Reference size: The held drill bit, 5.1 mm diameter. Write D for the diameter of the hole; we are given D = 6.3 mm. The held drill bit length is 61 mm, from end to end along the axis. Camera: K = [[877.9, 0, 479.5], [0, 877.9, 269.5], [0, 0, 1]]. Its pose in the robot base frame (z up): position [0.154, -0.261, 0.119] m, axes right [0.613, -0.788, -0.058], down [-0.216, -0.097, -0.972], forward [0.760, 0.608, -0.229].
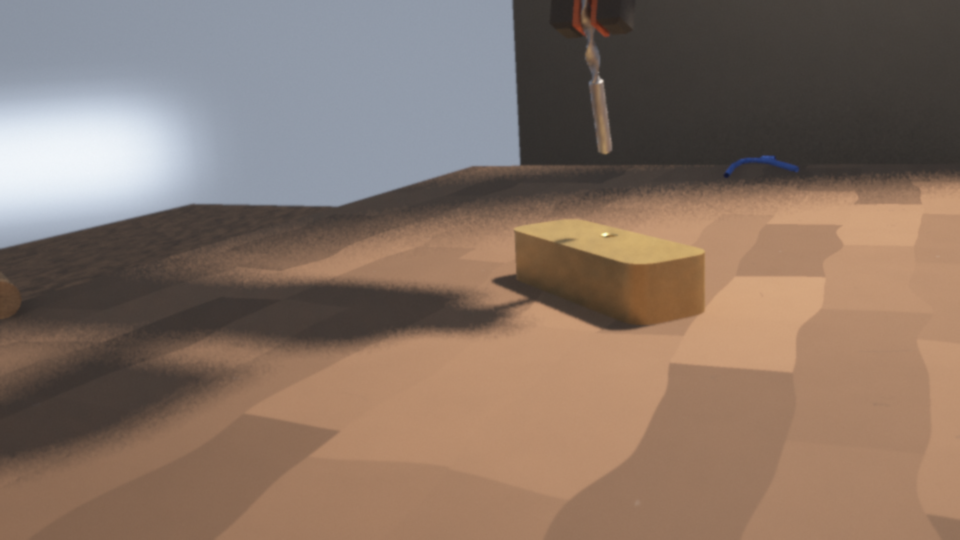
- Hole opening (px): [608, 235]
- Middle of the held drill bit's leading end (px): [605, 151]
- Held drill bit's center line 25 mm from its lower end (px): [596, 87]
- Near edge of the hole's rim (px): [608, 237]
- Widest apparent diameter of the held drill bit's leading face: 11 px
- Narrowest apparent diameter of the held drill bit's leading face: 4 px
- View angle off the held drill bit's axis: 67°
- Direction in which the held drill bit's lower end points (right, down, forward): [0.19, 0.85, 0.49]
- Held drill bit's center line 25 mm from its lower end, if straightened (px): [603, 82]
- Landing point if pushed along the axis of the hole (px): [607, 235]
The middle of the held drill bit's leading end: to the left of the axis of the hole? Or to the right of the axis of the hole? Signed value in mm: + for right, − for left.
0
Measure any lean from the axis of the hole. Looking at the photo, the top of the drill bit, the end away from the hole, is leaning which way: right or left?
left
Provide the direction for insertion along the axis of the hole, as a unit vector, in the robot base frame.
[0.00, 0.00, -1.00]
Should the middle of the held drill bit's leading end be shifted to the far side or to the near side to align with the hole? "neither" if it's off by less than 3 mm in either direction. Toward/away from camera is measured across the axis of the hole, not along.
neither
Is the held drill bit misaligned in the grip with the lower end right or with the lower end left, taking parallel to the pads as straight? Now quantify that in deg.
1° left
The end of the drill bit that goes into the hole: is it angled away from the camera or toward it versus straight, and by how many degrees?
Away from the camera, 17°
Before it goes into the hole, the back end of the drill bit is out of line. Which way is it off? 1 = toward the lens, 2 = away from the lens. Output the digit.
1
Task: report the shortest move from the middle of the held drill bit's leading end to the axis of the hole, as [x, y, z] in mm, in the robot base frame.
[-0.3, -0.6, 0.0]
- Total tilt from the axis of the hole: 18°
